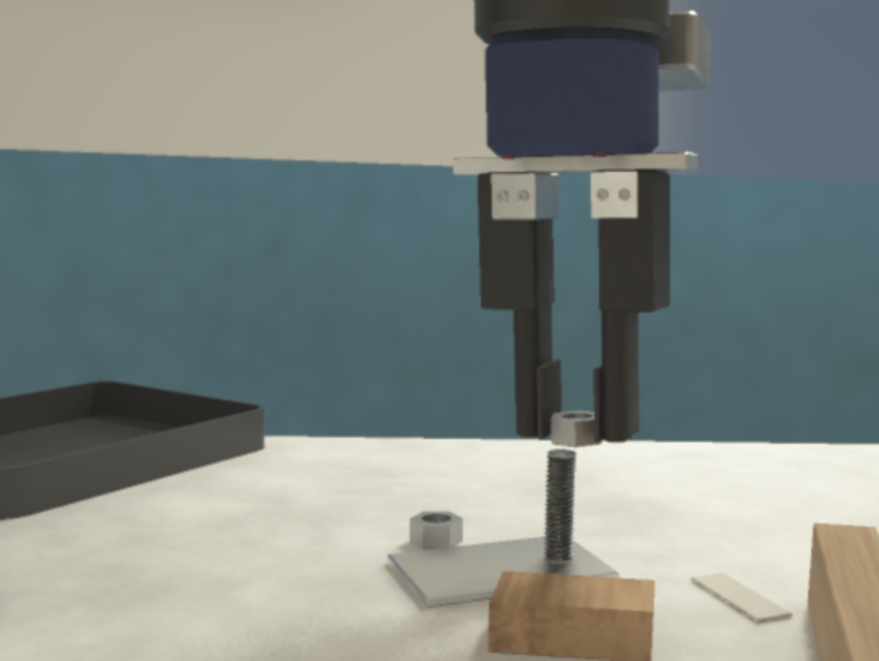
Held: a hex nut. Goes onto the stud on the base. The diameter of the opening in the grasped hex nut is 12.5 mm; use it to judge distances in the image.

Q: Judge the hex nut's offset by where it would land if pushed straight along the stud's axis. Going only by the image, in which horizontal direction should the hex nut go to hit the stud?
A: Leftward

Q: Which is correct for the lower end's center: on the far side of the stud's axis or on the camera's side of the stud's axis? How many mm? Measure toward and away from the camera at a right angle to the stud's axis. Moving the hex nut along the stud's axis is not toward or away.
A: Unclear from this view: somewhere between 7.0 mm to the camera's side and 4.0 mm to the far side. I'd look again from closer, or from another side.

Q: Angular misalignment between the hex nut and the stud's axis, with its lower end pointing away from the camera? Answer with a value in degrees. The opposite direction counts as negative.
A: -2
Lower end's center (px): (577, 441)
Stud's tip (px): (561, 452)
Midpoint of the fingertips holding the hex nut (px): (577, 435)
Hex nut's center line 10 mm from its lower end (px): (577, 416)
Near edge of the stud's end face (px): (561, 455)
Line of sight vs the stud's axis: 76 degrees
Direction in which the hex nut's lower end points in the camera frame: [0.01, 0.99, 0.16]
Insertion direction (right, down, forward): [-0.04, 0.98, 0.19]
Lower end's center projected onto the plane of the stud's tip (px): (577, 452)
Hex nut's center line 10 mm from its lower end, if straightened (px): (578, 416)
